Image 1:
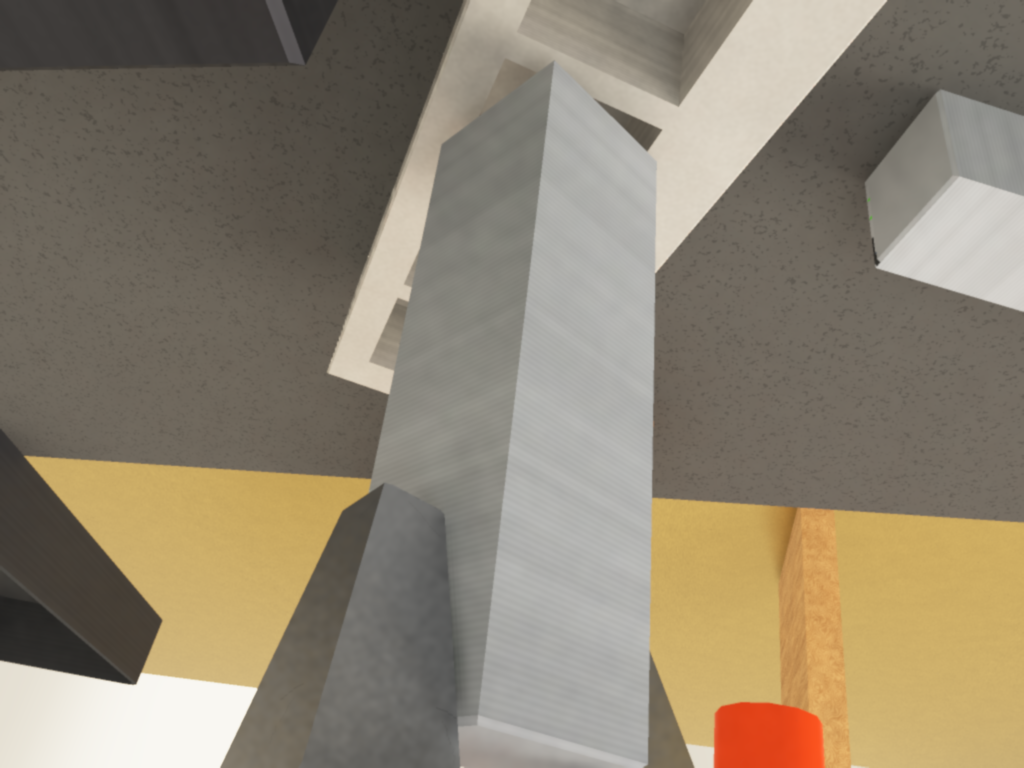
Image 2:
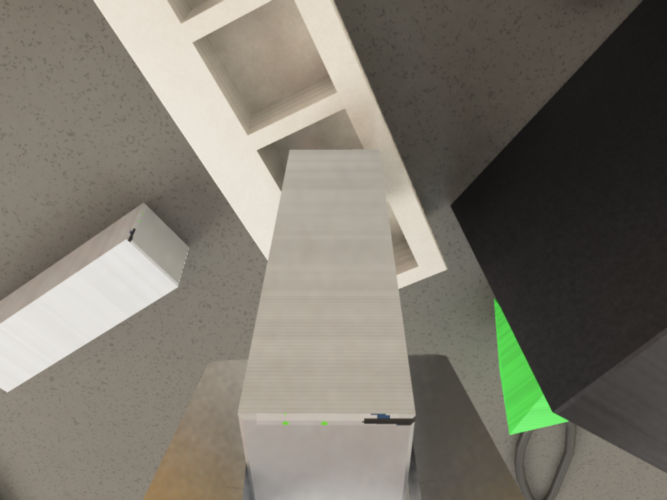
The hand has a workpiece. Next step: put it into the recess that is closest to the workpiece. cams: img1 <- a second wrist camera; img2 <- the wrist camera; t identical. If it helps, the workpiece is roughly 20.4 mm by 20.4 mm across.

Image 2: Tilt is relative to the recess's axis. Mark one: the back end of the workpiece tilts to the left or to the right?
left
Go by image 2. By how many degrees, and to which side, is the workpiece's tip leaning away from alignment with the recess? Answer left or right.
4.5 degrees, right
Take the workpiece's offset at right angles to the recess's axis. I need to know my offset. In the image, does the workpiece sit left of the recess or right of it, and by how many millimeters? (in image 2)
Right of it, 2.7 mm
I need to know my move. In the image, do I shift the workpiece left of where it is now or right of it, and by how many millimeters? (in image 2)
Left of it, 2.7 mm
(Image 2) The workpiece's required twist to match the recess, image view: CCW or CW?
CCW
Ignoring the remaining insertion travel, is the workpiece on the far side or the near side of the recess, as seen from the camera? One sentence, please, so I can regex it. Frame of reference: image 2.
It is on the far side.
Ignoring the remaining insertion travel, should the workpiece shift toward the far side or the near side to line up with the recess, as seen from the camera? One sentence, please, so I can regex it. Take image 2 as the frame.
It should shift toward the near side.
